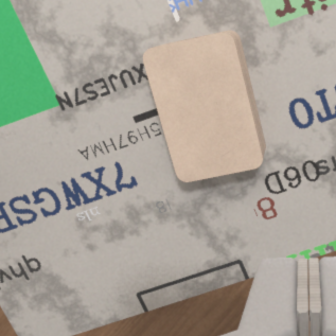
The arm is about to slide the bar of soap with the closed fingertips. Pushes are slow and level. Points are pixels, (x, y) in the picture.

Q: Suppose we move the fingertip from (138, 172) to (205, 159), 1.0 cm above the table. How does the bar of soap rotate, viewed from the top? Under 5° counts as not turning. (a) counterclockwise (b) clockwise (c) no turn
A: a
